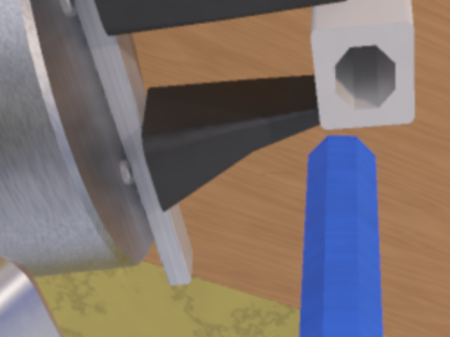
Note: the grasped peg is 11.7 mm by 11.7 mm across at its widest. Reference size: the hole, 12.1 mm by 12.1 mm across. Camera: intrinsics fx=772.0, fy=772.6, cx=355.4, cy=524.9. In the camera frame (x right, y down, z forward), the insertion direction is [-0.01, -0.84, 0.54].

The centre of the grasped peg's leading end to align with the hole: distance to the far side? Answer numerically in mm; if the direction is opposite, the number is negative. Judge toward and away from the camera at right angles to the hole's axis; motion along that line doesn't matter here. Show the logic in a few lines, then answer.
Tip at (341, 168), hole at (364, 78)
Gap along the axis ≈ 29.4 mm
Pushed straight in, it lands at (341, 79)
Its miss has a component of 0.9 px to the far side
Scale that way ≈ 5.24 px/mm
Offset = 0.9 / 5.24 = 0.2 mm
Final answer: -0.2

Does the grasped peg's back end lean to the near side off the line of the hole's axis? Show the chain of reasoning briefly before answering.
If it were straight, the grasped peg would be seen about 32° from end-on
It's seen about 30° from end-on
Its back end leans 32 - 30 = 2° to the near side, so its tip points to the far side
Final answer: Yes

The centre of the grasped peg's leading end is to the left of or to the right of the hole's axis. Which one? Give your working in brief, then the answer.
Tip at (341, 168), hole at (364, 78)
Gap along the axis ≈ 29.4 mm
Pushed straight in, it lands at (341, 79)
Its miss has a component of 23.2 px left
Scale that way ≈ 5.1 px/mm
Offset = 23.2 / 5.1 = 4.5 mm
Final answer: Left

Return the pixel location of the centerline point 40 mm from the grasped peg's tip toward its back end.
(341, 321)

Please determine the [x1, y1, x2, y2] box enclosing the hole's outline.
[333, 45, 395, 109]

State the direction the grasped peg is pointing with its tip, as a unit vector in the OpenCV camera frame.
[-0.01, -0.82, 0.57]

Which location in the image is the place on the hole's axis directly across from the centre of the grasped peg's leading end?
(367, 167)

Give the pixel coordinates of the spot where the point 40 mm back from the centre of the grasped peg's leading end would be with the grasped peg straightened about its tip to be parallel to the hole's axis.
(342, 328)
